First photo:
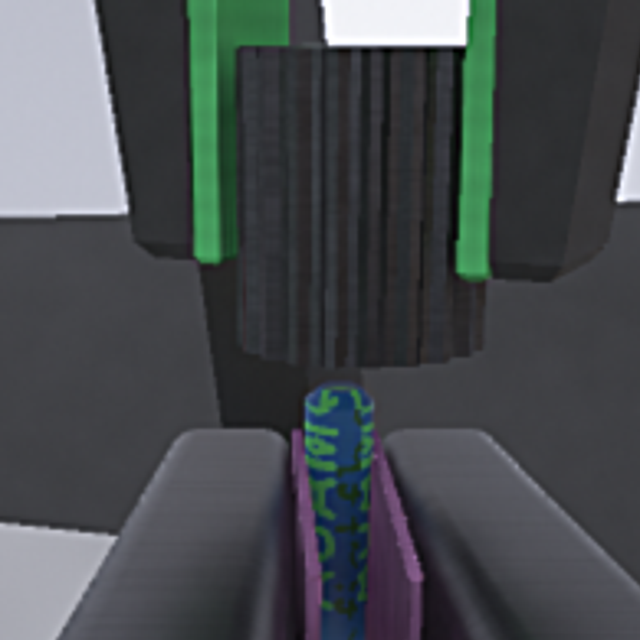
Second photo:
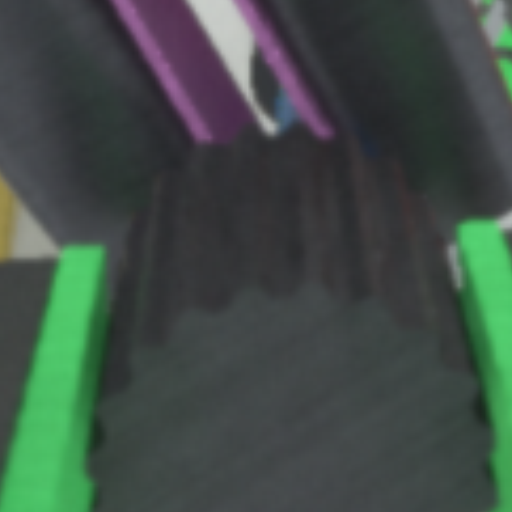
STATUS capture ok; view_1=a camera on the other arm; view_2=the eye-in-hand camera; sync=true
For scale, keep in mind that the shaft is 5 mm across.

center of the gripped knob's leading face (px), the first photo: [361, 343]
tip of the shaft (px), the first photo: [339, 386]
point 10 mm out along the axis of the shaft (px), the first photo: [343, 250]
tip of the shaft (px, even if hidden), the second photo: [312, 253]
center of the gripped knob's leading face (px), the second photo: [283, 280]
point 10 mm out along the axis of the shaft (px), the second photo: [312, 327]
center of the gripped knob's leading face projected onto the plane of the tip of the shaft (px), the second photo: [284, 256]
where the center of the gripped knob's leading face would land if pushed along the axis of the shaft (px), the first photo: [360, 388]
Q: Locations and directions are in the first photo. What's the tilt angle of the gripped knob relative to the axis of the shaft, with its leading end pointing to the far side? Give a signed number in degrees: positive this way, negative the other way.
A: -3
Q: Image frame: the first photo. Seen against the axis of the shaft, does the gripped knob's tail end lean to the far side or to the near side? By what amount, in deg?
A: far side, 3 deg
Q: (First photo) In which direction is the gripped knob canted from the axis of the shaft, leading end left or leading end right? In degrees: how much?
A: right, 1 deg
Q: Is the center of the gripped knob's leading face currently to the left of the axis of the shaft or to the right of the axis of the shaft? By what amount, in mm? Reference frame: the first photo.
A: right, 1.5 mm
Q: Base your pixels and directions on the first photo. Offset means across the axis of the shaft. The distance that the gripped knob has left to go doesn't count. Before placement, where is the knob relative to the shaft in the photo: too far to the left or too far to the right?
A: It's too far to the right.
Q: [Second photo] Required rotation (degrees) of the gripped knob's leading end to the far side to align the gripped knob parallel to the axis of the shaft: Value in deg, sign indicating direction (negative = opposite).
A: 2
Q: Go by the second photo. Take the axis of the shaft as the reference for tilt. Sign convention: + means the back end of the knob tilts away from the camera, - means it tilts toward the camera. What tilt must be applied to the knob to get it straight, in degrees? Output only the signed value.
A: -2
